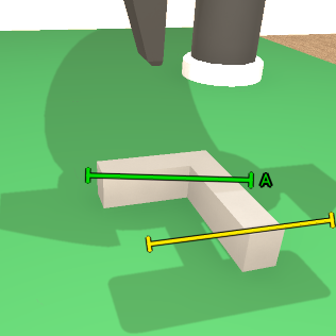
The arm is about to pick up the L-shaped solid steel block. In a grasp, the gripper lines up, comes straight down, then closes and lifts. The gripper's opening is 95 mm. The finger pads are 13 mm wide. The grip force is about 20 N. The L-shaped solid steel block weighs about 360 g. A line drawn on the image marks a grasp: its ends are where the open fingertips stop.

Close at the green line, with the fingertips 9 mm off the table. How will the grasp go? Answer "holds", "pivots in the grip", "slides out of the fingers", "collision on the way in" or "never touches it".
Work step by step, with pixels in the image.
Open fingertips: (88, 175) and (251, 180)
Way in: clear.
The fingers overlap it by 11 mm from their tips.
Width at the pads: 69 mm
Once gripped, the pads press on it about 10° from head-on.
Weight: about 360 g
Center of mass: (190, 193), 24 mm horizontally from the middle of where it's gripped
The pads can hold that.
Answer: holds
